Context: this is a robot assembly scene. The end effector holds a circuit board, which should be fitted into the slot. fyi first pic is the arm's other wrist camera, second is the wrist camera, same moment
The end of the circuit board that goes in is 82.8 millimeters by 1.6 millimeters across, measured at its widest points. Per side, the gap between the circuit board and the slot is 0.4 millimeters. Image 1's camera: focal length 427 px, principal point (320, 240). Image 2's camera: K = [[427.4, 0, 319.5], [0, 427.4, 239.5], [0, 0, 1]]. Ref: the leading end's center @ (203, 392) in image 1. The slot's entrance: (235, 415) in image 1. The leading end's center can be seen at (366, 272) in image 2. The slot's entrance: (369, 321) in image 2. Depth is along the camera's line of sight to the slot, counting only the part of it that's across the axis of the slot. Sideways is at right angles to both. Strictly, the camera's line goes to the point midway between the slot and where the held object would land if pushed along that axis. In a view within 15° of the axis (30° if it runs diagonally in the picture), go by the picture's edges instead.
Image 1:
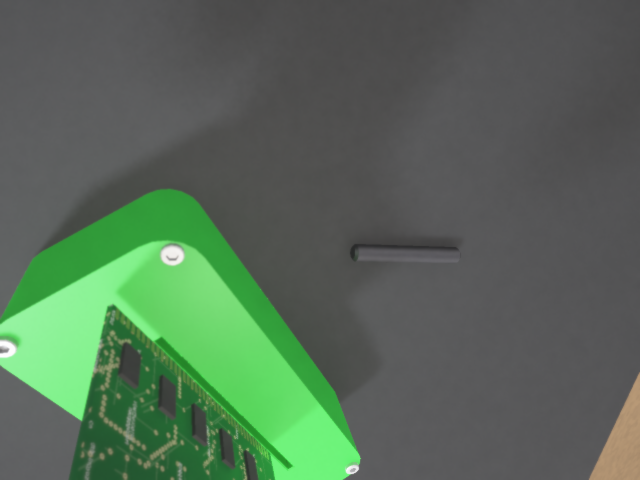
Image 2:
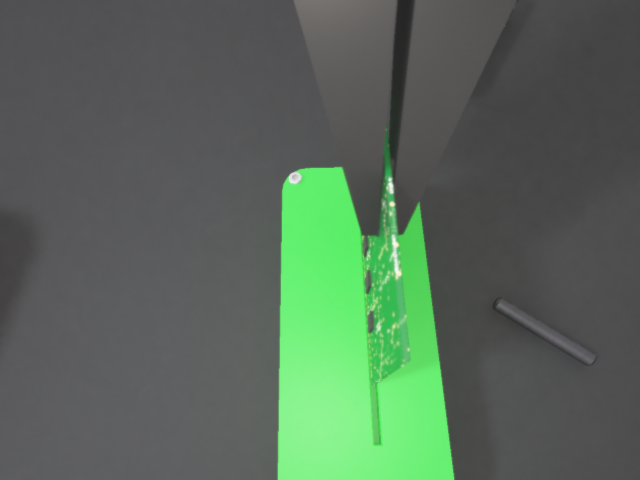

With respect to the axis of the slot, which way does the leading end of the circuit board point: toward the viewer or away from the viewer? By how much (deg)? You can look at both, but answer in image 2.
0 deg

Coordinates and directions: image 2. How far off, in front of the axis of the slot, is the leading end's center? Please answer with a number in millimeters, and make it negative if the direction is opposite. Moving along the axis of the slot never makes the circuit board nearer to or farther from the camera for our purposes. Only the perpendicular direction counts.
-17

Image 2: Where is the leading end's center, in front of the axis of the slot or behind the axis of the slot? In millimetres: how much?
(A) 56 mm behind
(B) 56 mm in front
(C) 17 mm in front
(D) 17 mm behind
D
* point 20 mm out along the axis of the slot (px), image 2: (375, 308)
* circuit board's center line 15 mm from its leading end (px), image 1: (206, 436)
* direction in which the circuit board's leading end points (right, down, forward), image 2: [0.00, 0.39, 0.92]
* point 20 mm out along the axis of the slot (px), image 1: (243, 472)
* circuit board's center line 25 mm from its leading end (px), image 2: (373, 248)
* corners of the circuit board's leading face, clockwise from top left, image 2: (358, 184), (362, 184), (375, 379), (370, 379)

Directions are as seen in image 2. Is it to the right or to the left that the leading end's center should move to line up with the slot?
right

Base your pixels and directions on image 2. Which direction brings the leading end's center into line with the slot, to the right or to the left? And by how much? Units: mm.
8 mm right
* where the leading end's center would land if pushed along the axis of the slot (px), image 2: (365, 274)
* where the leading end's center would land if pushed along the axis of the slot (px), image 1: (203, 385)
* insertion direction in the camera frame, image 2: [0.01, 0.39, 0.92]
